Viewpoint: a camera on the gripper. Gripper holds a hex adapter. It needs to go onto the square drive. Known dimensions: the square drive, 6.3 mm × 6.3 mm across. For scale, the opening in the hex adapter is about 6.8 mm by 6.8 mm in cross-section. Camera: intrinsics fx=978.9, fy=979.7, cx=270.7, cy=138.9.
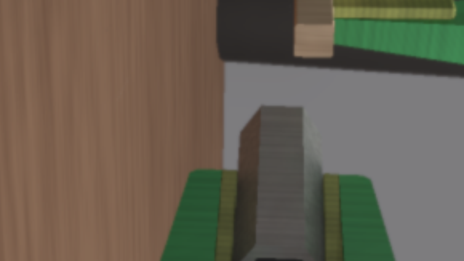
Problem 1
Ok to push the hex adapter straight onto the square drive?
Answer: No. Shift the hex adapter 5.6 mm to the right and 10.1 mm nearer to the camera. Then guide it straight on.
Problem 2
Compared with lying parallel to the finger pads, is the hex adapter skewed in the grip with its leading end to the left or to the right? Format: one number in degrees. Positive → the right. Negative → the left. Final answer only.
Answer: 0
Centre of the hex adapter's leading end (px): (280, 132)
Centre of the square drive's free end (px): (314, 40)
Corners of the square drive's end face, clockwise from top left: (295, 24), (334, 25), (332, 57), (294, 56)
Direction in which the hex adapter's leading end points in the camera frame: [0.02, -0.64, 0.77]
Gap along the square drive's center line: 11.5 mm
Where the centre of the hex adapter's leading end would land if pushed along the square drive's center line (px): (281, 90)
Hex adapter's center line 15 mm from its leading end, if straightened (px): (279, 195)
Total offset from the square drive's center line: 11.6 mm
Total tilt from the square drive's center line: 0 degrees
